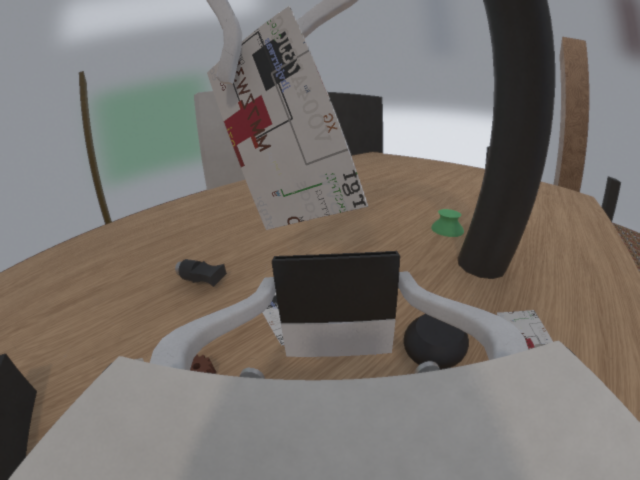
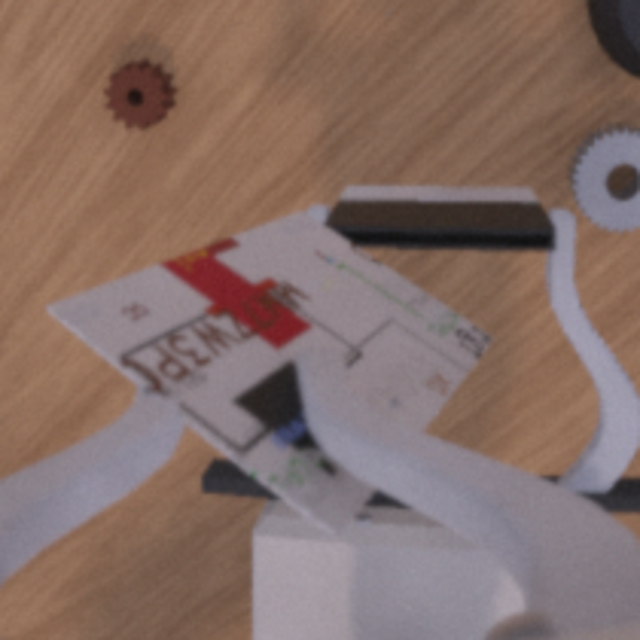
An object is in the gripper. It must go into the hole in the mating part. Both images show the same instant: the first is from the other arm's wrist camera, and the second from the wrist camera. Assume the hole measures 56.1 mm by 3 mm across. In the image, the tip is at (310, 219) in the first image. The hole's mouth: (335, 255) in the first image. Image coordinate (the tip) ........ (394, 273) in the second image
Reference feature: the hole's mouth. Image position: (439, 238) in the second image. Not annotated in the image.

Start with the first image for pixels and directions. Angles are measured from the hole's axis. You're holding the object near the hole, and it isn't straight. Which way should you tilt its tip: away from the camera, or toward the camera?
away
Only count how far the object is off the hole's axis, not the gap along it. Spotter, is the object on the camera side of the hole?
Yes
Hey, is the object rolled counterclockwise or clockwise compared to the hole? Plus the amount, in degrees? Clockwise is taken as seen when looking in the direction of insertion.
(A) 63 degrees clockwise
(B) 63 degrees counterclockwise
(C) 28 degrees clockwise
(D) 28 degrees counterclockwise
C
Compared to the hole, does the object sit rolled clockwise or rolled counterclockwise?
Clockwise
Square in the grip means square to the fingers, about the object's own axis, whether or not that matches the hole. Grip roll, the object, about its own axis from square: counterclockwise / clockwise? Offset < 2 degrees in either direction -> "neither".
Clockwise
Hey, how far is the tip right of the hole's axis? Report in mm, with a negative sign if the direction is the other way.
-10
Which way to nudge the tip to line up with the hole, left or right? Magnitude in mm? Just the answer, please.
Right, 10 mm
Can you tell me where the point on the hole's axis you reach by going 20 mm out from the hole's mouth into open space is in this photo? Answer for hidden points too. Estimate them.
(333, 212)
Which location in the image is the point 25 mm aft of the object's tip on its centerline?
(289, 164)
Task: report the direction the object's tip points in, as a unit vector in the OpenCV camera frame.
[0.34, 0.90, 0.27]
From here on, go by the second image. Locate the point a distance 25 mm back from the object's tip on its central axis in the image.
(352, 302)
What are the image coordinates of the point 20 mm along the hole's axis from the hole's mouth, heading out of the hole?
(439, 259)
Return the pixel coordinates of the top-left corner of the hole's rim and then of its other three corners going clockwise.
(327, 231), (551, 234), (550, 246), (327, 242)
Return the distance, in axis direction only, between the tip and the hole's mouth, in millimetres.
18 mm
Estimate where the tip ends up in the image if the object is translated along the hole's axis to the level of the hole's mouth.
(398, 253)
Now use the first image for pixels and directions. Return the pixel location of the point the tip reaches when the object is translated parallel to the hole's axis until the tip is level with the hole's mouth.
(313, 259)
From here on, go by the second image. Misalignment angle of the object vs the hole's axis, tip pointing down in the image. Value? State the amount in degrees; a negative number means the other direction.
0
